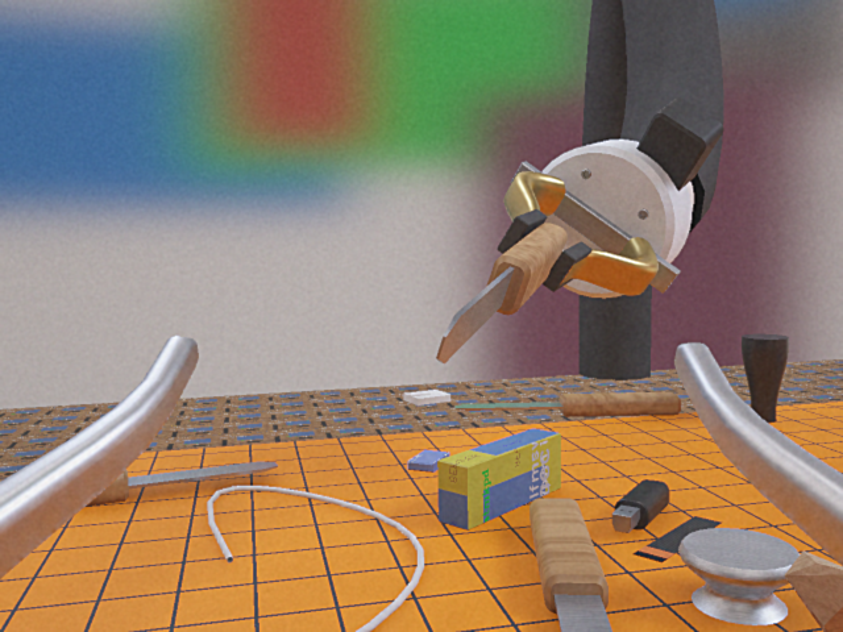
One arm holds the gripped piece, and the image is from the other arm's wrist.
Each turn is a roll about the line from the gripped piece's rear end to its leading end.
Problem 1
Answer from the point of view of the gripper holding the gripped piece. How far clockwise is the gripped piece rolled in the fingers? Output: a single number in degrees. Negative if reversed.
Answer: 14
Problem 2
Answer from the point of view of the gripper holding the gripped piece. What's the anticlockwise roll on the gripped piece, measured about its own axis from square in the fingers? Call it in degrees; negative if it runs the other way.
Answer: -14
